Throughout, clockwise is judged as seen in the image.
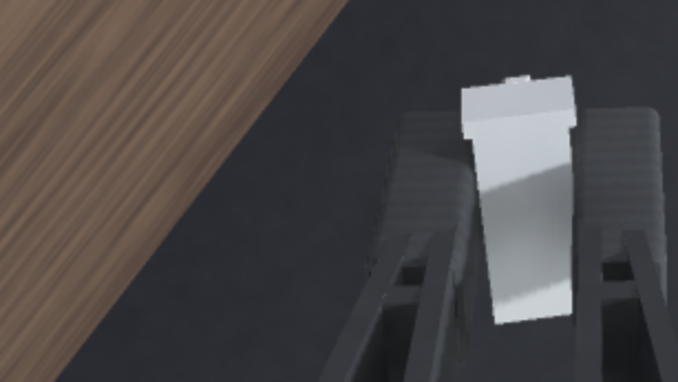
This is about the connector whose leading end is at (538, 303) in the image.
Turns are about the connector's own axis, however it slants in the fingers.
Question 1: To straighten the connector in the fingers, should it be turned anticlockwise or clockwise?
Clockwise
